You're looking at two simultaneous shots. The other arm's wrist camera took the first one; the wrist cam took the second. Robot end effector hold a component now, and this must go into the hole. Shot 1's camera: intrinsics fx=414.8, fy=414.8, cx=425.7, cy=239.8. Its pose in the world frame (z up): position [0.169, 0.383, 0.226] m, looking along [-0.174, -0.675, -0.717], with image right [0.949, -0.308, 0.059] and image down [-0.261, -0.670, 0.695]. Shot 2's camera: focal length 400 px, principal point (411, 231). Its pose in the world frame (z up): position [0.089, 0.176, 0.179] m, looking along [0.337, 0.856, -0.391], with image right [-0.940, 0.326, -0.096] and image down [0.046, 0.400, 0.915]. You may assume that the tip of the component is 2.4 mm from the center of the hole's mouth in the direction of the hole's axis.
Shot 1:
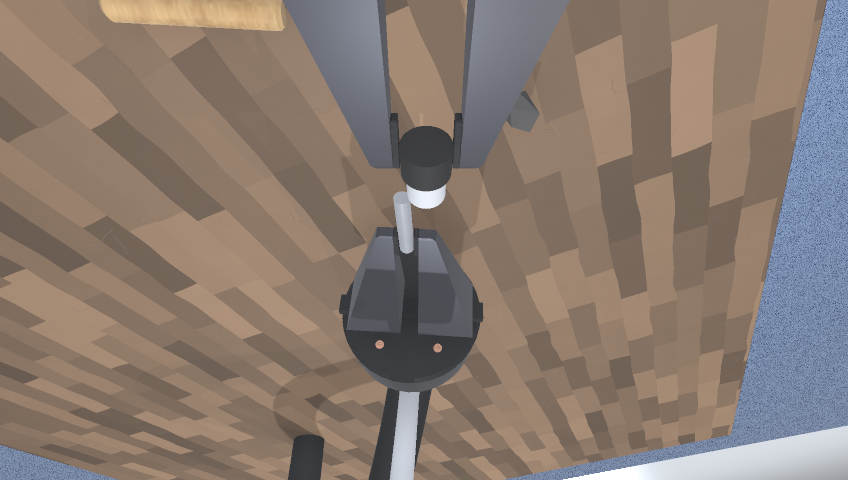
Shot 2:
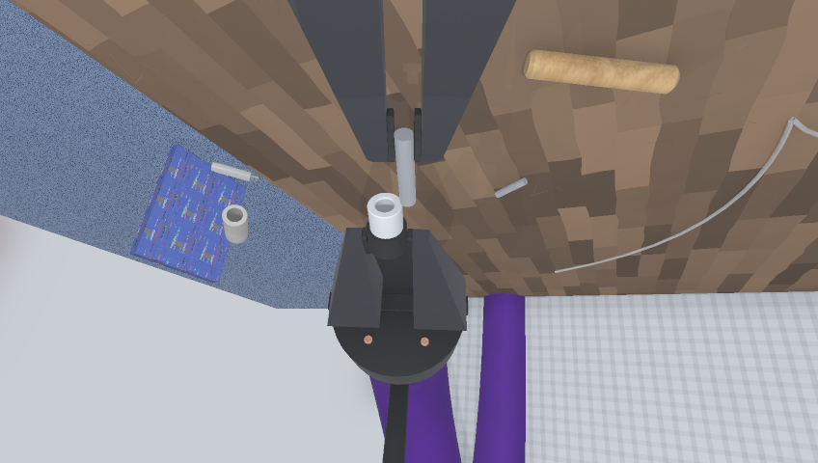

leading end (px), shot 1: (401, 197)
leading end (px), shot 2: (407, 200)
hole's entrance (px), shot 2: (384, 204)
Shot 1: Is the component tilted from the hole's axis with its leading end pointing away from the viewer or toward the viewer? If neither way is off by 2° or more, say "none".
away
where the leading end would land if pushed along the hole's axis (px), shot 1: (401, 193)
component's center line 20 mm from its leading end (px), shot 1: (405, 230)
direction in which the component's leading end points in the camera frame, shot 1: [-0.02, -0.57, -0.82]
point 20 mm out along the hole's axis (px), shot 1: (426, 223)
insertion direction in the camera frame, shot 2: [0.01, 0.64, 0.77]
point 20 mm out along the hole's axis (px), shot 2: (381, 163)
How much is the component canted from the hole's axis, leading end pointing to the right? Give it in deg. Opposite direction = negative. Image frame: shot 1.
-1
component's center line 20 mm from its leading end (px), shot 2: (405, 161)
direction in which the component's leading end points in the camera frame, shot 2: [0.03, 0.57, 0.82]
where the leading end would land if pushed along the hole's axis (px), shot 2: (408, 205)
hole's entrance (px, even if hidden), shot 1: (426, 193)
